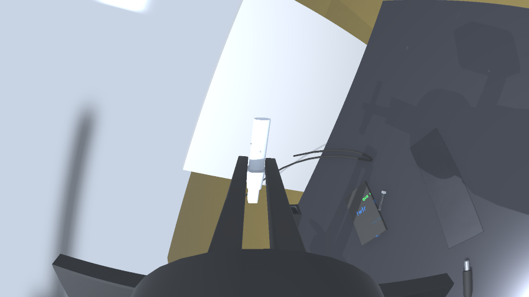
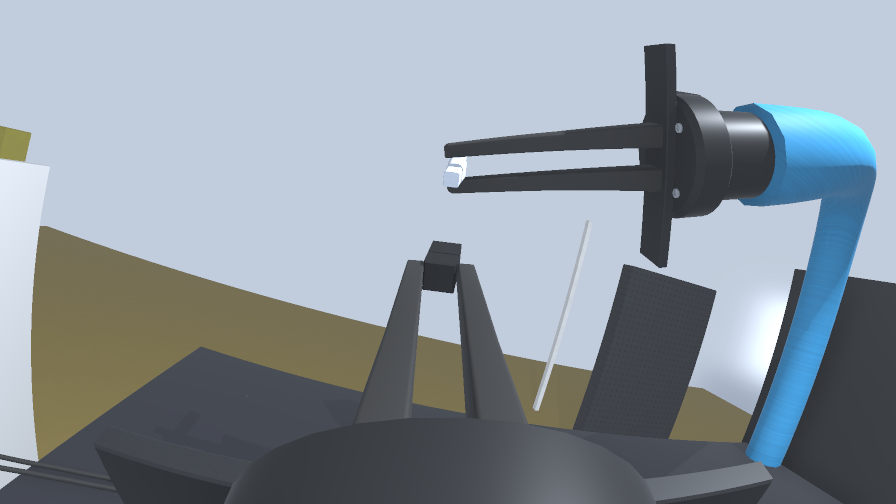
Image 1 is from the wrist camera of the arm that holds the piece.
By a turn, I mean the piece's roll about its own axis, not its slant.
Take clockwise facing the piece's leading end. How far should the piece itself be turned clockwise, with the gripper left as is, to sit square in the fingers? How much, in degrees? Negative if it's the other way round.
-10
